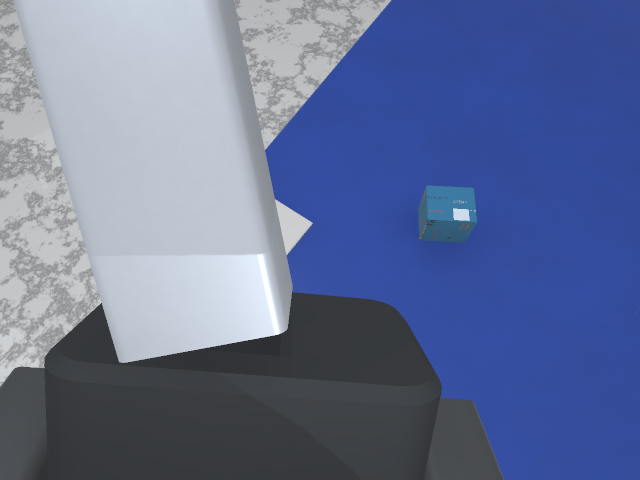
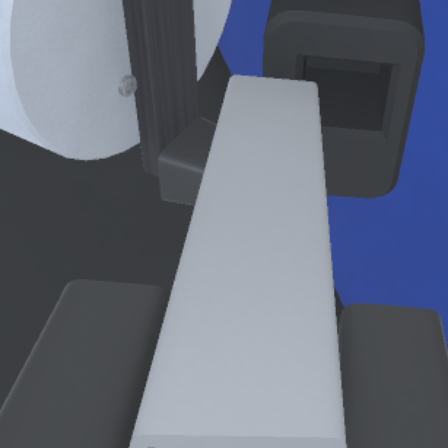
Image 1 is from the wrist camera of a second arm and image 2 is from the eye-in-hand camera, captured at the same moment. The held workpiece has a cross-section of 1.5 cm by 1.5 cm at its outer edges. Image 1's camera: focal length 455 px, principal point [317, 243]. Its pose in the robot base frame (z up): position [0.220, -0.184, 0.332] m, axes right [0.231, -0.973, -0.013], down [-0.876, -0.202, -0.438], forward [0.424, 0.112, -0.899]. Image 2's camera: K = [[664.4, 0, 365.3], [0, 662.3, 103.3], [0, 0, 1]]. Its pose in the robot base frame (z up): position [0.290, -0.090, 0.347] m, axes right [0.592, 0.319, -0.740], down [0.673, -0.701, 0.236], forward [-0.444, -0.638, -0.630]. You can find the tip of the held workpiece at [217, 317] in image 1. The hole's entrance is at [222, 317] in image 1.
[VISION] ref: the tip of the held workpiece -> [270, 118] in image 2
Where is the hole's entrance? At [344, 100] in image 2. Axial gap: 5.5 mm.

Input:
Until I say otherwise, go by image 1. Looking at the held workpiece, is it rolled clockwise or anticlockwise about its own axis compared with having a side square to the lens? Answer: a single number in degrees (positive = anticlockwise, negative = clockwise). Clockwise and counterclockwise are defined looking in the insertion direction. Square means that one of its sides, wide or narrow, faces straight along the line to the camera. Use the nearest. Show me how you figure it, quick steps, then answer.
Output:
Across its tip, its midline runs from [145, 331] to [290, 304]
Square to the camera, that would run from [140, 338] to [288, 298]
So it's rolled about 15° clockwise
So: -15

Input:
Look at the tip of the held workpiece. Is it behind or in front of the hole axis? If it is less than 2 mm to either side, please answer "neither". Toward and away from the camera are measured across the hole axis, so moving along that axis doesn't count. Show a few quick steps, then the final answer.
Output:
Image 1: tip at [217, 317], hole at [222, 317]
Image 2: tip at [270, 118], hole at [344, 100]
Let g be the gap along the axis, d the offset away from image 1's camera, and s the offset to the right in image 1
s ≈ -0.5 mm
In image 1 it looks -0.1 mm out along the axis: 0.91 g + 0.41 d = -0.1
In image 2 it looks -12.6 mm across the axis (right is positive): 1.0 d + 0.06 s = -12.6
Solving: g = 5.6 mm, d = -12.6 mm
So: in front

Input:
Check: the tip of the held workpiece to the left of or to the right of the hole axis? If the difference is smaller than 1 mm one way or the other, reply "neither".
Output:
neither

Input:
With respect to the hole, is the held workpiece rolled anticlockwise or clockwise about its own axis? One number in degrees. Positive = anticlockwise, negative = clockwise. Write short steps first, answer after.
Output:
Across its tip, its midline runs from [145, 331] to [290, 304]
Matched to the hole, that would run from [144, 331] to [290, 303]
So it's rolled about 2° clockwise
So: -2

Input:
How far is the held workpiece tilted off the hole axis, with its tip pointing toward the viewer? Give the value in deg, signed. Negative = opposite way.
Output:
6

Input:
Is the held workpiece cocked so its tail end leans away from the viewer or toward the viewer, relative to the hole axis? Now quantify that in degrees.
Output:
6° away

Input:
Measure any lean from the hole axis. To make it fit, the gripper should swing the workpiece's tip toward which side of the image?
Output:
Left

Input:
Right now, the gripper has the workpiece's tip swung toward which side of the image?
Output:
Right
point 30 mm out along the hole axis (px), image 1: [238, 74]
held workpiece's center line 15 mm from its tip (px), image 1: [181, 170]
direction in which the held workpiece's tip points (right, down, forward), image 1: [0.18, 0.96, 0.19]
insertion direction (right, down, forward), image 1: [-0.11, 0.96, 0.24]
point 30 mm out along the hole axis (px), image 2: [339, 228]
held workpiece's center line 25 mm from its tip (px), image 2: [264, 189]
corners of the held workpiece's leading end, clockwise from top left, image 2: [229, 74], [318, 82], [309, 159], [224, 153]
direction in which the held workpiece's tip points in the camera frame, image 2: [-0.10, -0.38, 0.92]
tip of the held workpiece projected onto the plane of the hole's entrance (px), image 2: [274, 98]
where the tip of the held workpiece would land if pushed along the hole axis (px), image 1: [214, 366]
